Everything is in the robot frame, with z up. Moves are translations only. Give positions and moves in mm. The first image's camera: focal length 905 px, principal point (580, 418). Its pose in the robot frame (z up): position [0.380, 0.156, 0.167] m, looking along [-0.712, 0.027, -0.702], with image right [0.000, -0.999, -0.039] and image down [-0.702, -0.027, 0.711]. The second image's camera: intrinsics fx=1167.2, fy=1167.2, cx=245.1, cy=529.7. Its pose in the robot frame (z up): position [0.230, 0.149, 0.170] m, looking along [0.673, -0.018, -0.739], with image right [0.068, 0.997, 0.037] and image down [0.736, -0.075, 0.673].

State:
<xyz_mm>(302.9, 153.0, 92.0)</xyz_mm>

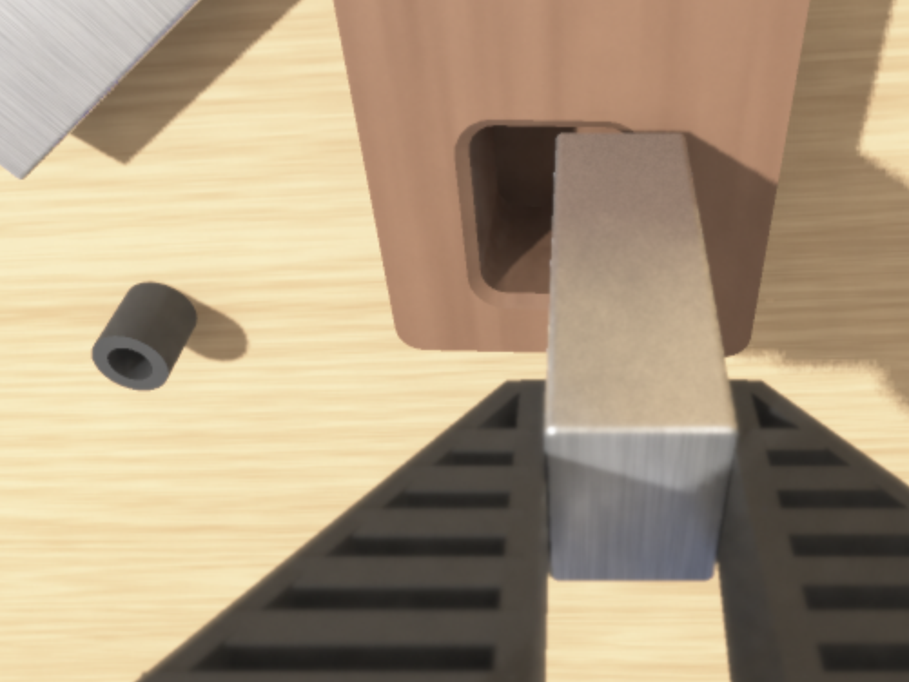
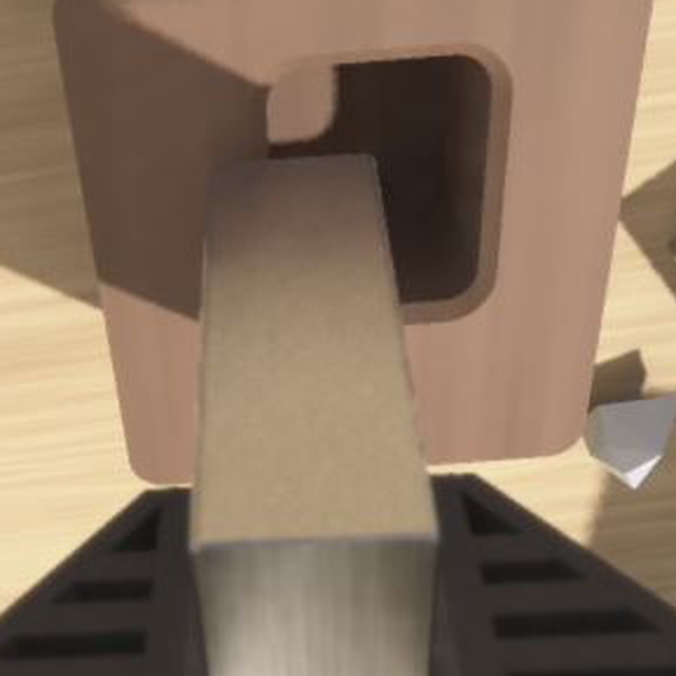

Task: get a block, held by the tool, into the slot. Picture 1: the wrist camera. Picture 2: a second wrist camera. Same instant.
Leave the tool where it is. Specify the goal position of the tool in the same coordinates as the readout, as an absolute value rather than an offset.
(302.9, 153.0, 92.0)
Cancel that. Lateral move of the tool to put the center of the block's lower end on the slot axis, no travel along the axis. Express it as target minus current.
(-4.9, 10.8, 0.0)
